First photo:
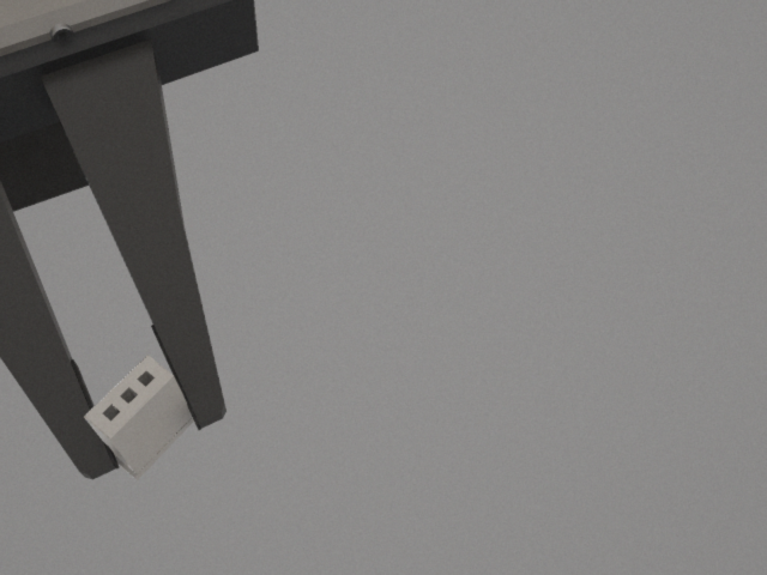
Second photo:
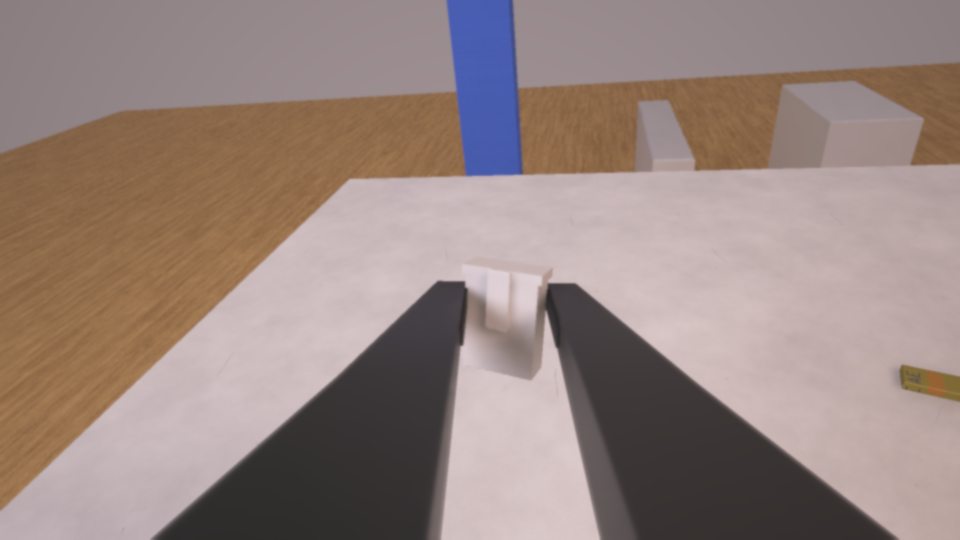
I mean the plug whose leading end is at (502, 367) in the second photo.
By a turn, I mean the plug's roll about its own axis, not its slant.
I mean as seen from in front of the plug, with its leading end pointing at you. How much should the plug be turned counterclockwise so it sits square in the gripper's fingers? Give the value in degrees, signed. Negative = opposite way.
-23
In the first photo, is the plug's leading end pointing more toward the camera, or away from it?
toward
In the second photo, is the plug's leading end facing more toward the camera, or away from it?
away
